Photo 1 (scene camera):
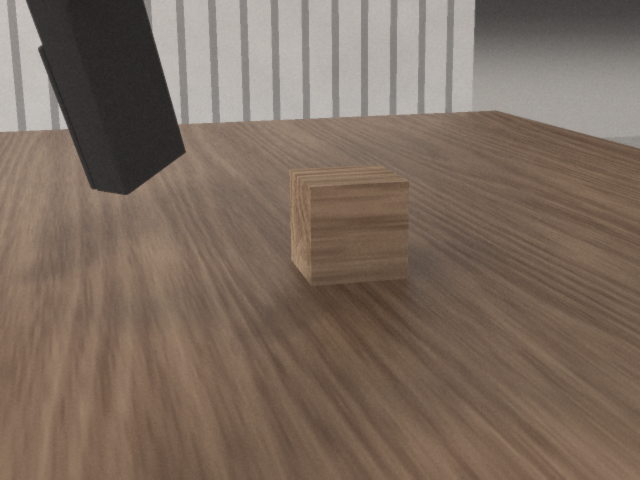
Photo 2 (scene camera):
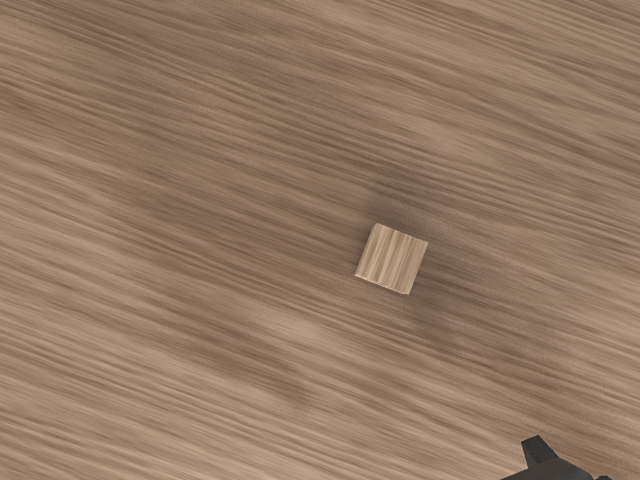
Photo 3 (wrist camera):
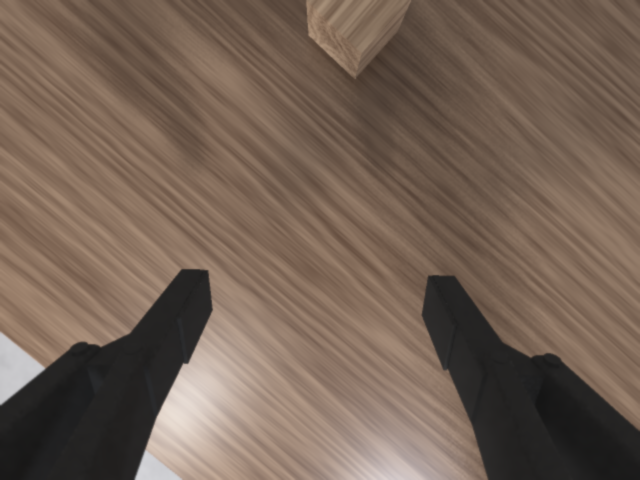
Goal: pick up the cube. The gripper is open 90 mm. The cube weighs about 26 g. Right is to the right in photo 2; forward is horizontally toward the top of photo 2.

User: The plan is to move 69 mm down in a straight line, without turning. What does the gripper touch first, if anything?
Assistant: The table
